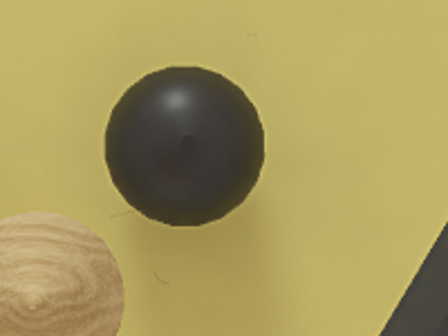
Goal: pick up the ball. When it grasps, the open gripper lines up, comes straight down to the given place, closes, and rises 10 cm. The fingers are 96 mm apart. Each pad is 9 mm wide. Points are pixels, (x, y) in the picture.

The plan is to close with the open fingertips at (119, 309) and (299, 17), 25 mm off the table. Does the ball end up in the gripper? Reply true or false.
true
